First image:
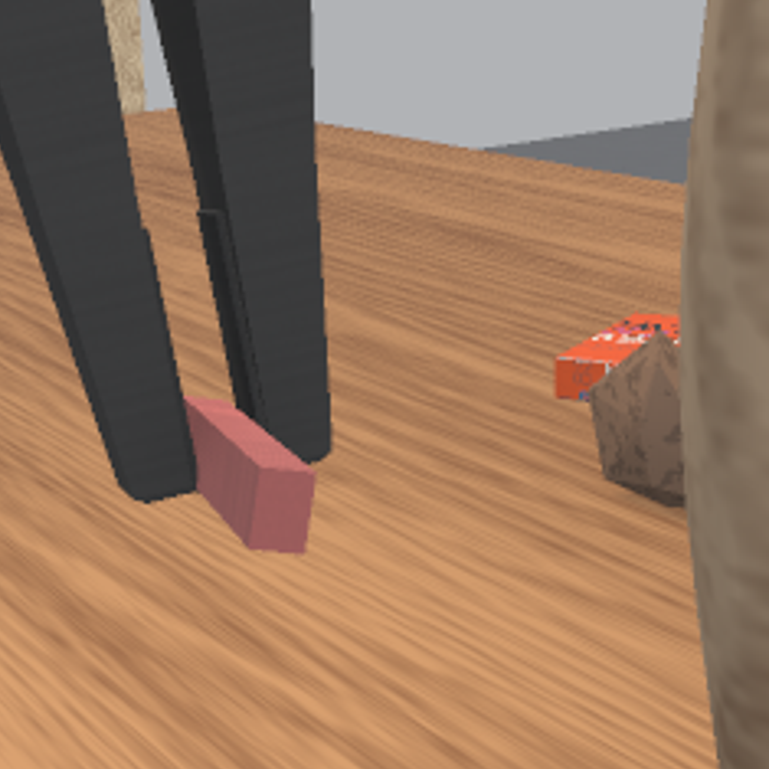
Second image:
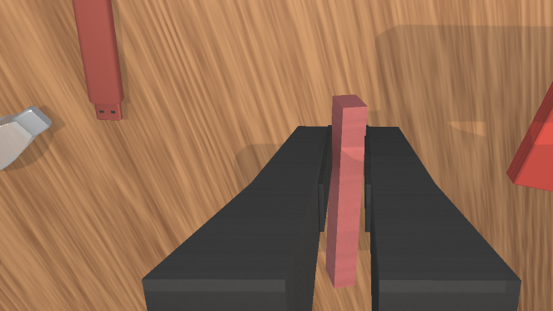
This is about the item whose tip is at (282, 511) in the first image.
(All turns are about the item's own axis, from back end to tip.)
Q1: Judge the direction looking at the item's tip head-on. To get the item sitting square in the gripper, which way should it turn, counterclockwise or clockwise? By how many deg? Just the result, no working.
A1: 19.1° counterclockwise
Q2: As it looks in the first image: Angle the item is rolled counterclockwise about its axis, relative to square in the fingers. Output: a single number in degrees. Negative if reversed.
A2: -19.1
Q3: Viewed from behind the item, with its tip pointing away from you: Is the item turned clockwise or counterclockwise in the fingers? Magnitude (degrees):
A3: 19.1° counterclockwise
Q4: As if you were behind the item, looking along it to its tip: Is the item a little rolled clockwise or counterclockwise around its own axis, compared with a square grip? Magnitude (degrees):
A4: 19.1° counterclockwise
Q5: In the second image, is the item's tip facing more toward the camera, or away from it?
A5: away
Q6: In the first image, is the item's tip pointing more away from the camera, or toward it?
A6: toward
